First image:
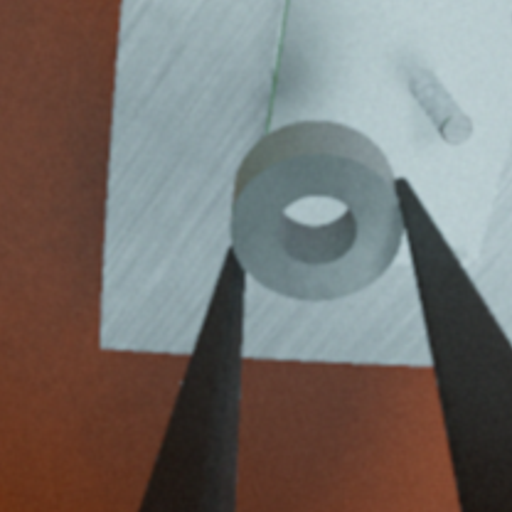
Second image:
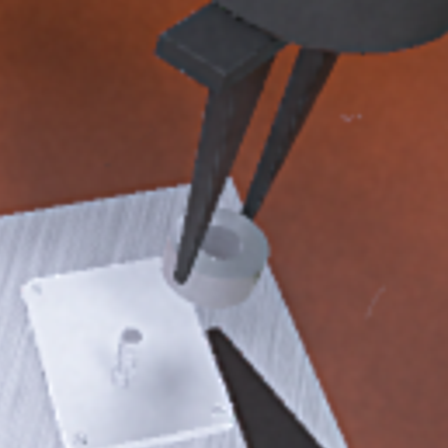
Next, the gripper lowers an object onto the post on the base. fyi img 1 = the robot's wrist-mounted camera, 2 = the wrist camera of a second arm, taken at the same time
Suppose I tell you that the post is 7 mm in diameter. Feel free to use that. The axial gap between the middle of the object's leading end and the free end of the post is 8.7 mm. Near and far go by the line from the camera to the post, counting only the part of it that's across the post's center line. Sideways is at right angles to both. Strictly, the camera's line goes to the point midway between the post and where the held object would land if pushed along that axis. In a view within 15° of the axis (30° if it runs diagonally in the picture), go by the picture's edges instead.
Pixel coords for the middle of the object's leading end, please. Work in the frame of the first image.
(314, 193)
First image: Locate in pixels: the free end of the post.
(457, 129)
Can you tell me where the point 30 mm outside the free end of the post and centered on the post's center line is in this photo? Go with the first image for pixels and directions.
(505, 195)
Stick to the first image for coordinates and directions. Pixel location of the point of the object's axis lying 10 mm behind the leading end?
(316, 220)
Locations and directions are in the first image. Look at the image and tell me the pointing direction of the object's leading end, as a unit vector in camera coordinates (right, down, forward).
[0.00, -0.55, 0.83]
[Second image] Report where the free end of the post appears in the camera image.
(131, 335)
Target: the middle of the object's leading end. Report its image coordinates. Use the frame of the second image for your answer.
(208, 272)
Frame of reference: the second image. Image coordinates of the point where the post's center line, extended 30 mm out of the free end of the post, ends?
(143, 280)
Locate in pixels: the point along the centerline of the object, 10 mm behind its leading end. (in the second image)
(216, 251)
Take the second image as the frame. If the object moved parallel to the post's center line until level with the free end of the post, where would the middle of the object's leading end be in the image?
(203, 287)
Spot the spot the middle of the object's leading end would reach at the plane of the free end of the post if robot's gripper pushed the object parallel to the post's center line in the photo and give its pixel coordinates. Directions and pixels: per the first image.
(308, 174)
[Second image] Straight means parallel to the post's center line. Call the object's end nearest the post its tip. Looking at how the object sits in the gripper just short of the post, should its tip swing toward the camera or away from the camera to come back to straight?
Its tip should swing 7° away from the camera.
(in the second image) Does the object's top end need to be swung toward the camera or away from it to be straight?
The top end needs to be swung toward the camera.
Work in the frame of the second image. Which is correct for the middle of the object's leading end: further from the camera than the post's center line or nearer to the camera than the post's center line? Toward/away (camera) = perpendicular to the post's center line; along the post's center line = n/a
further
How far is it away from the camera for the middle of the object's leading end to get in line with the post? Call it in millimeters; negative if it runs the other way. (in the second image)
-25.7
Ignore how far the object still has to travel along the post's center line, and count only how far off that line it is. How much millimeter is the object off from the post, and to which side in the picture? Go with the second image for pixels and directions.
18.9 mm to the right
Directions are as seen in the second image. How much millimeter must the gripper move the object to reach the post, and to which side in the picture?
18.9 mm to the left
